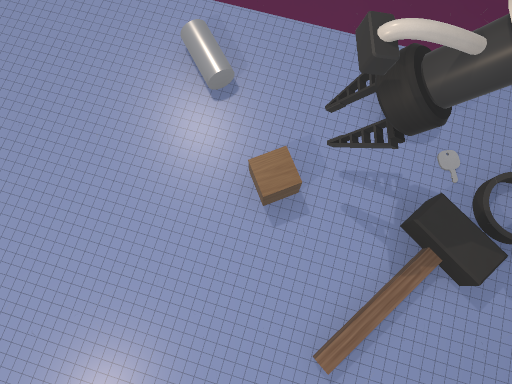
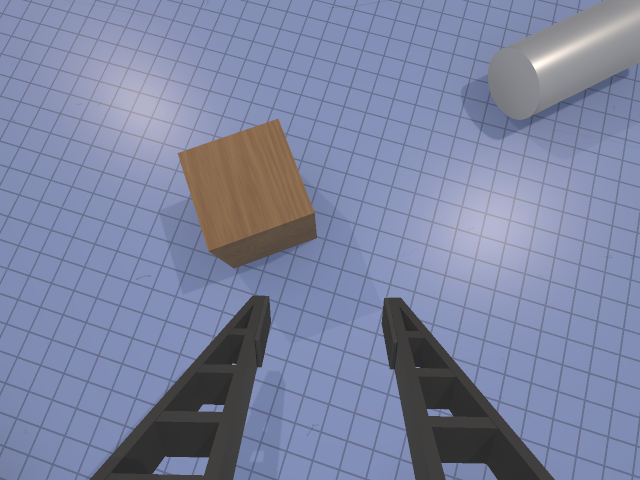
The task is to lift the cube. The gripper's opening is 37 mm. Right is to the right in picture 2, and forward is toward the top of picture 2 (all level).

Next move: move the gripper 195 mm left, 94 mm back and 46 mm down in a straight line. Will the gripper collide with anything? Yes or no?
No
